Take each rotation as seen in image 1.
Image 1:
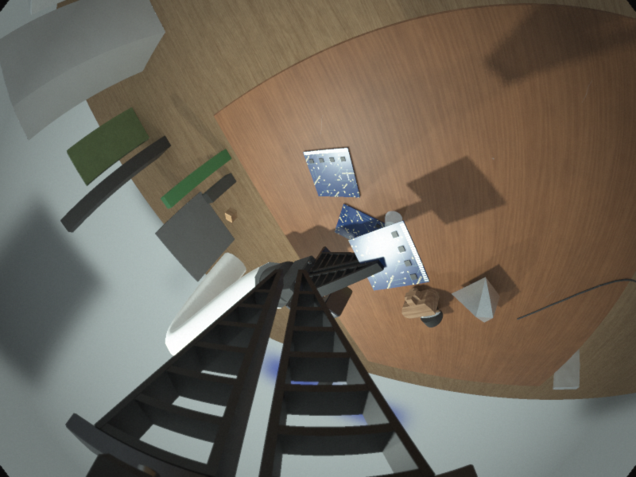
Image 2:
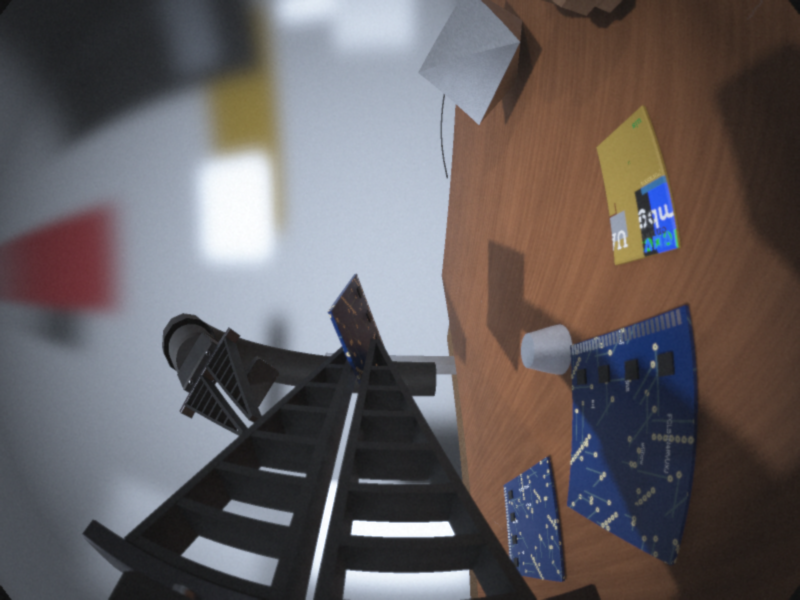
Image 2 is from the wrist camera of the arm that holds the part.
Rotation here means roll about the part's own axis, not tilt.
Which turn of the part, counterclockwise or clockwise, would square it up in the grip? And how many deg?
counterclockwise, 19 degrees

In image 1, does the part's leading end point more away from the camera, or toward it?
toward

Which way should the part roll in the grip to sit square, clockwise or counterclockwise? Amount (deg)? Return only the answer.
counterclockwise, 19 degrees
